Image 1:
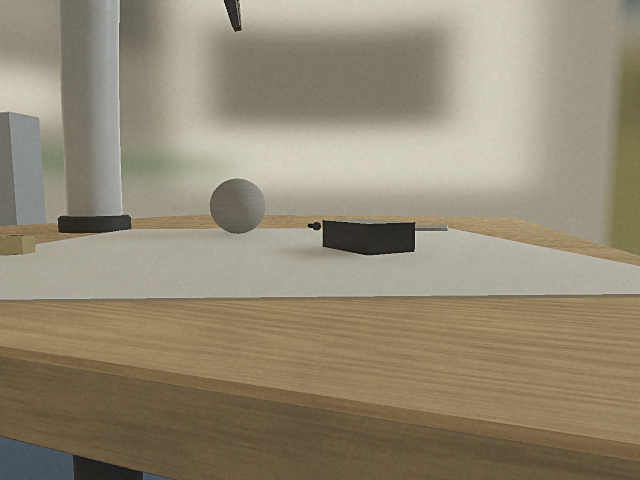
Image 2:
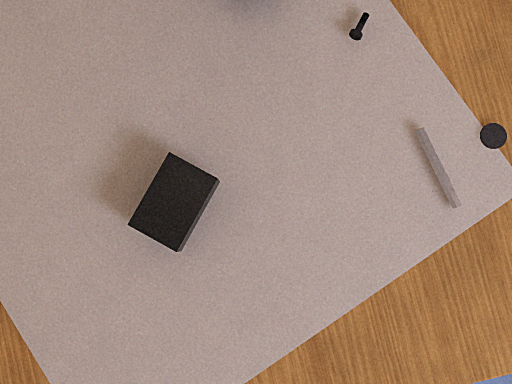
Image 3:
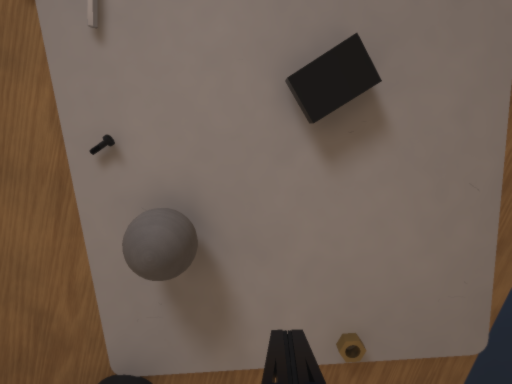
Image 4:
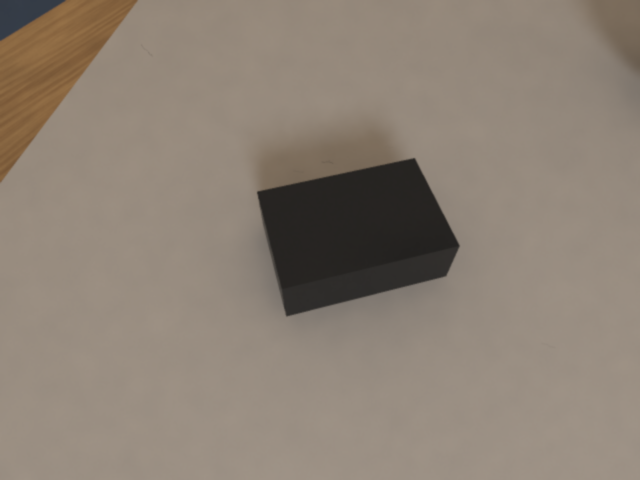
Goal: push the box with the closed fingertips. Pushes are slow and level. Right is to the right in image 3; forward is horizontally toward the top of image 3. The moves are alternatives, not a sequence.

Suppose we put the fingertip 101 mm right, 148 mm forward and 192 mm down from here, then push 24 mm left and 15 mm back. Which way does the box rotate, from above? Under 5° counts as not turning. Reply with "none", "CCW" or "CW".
none

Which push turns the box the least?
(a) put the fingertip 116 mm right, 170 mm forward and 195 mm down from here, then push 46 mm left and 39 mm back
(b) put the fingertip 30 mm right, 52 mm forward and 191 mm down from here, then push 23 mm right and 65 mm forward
(a)

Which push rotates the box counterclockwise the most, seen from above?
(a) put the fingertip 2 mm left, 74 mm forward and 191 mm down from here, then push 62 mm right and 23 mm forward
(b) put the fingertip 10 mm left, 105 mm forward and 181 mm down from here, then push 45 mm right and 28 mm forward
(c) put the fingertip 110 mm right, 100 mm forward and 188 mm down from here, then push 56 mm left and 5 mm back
(a)

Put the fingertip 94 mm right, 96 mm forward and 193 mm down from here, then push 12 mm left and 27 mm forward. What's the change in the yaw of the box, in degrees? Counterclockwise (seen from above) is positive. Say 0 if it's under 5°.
21

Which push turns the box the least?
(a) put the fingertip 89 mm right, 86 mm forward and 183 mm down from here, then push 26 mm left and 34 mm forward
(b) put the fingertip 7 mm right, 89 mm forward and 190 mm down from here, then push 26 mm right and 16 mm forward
(b)

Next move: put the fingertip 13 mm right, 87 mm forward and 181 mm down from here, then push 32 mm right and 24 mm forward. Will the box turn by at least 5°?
No.

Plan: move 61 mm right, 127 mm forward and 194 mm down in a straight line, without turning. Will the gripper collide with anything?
Yes.
